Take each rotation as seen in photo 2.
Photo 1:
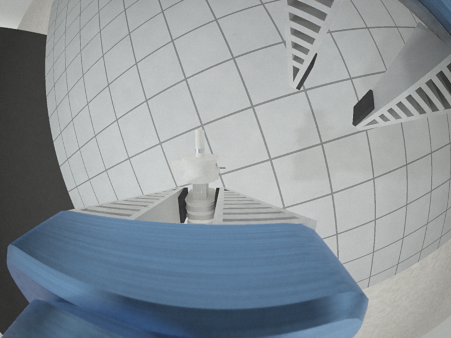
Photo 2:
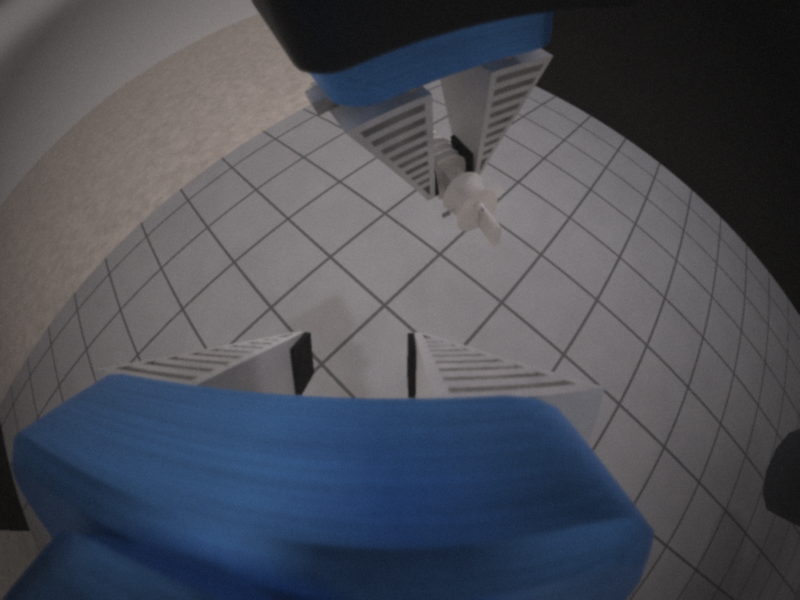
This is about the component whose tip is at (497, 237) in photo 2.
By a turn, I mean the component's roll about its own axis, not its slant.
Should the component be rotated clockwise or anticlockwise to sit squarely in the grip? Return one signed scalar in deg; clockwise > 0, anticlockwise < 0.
1
